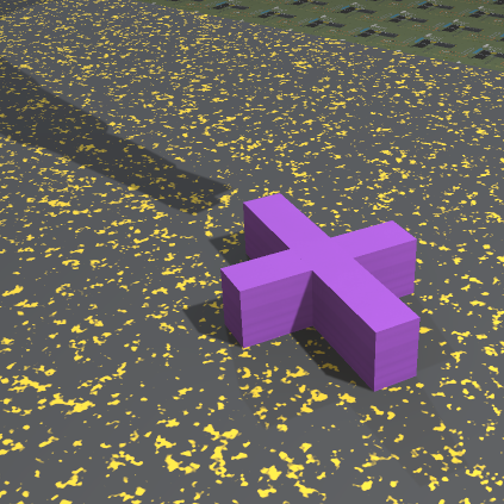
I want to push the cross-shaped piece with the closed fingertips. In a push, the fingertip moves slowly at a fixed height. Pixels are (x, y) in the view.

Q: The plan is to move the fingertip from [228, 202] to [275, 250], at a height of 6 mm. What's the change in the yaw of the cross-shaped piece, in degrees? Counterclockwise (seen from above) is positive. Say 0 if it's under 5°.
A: 0
